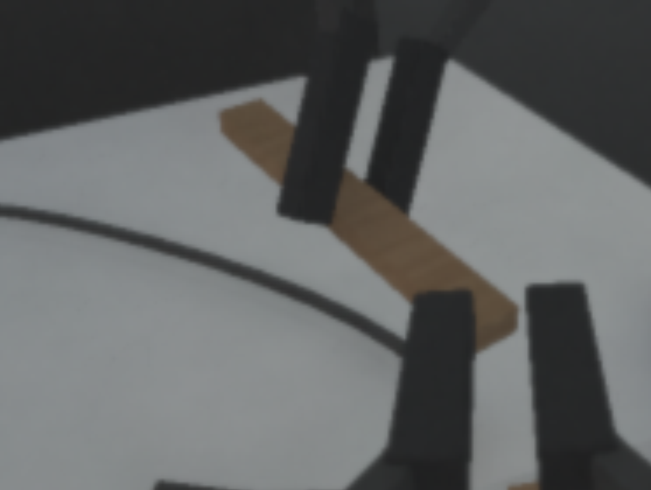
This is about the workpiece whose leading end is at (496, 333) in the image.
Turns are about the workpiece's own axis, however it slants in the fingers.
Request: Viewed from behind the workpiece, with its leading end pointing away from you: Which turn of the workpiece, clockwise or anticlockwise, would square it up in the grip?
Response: anticlockwise
